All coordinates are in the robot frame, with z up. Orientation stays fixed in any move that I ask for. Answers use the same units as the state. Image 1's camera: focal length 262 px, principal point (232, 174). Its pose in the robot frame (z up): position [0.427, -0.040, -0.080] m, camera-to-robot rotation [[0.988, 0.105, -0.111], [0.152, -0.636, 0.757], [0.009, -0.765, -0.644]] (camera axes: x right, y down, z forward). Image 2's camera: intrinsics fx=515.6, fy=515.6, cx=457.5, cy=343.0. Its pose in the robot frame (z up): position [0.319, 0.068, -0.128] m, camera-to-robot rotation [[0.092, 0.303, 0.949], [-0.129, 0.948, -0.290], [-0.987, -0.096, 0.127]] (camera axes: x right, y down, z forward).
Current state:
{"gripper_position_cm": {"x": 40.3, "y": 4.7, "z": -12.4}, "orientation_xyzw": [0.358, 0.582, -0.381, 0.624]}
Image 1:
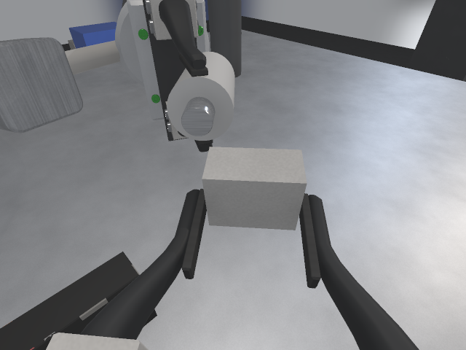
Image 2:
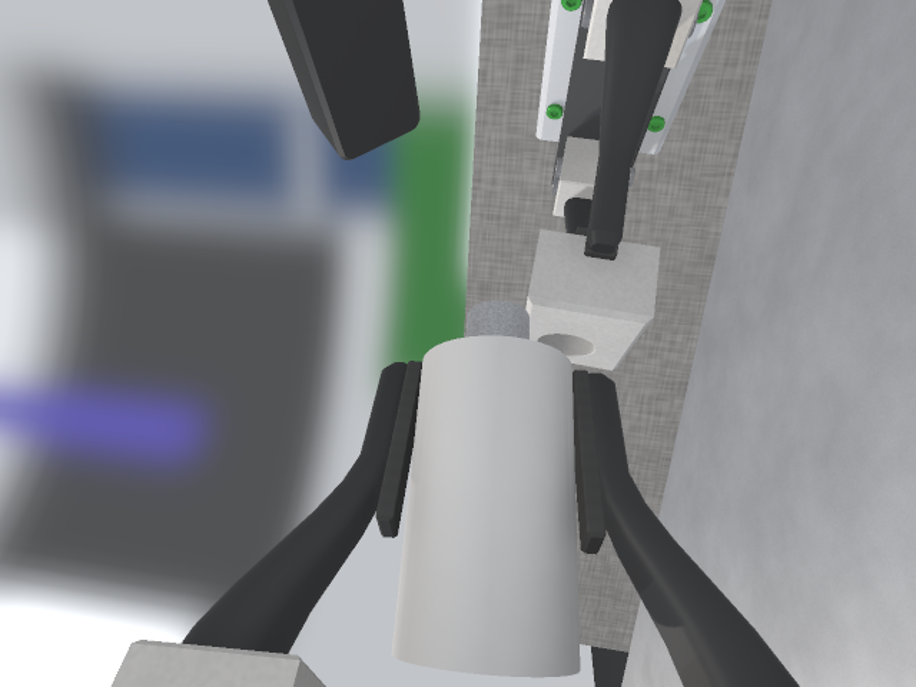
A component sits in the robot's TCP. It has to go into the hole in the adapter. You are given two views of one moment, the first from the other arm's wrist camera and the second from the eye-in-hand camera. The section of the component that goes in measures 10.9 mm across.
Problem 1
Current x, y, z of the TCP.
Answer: {"x": 40.3, "y": 4.7, "z": -12.4}
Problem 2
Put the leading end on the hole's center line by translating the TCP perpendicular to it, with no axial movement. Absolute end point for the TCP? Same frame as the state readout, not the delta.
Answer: {"x": 42.7, "y": 5.0, "z": -13.7}
